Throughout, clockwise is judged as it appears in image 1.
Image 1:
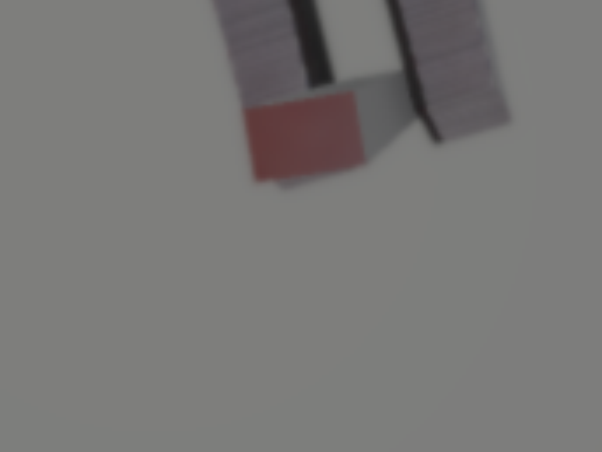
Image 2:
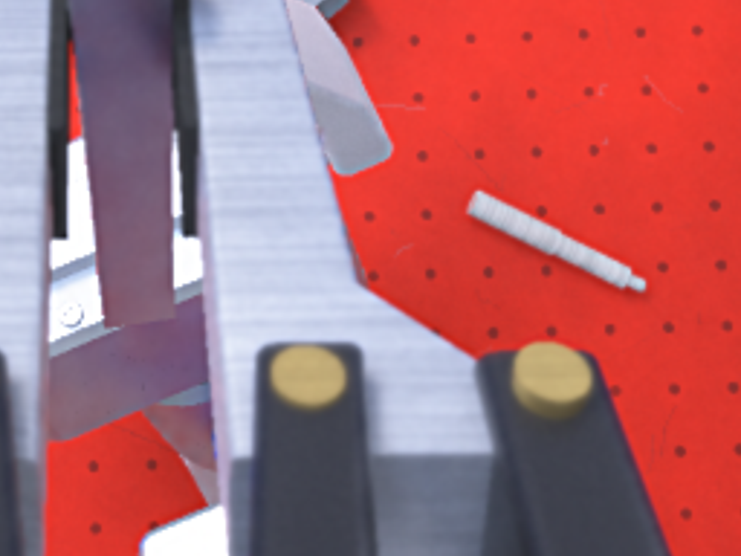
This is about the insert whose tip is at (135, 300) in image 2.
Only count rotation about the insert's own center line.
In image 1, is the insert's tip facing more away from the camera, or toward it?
toward
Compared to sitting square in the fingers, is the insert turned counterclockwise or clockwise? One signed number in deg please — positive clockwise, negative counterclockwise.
8
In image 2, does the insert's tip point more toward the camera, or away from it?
away
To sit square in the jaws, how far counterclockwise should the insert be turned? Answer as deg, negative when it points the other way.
8
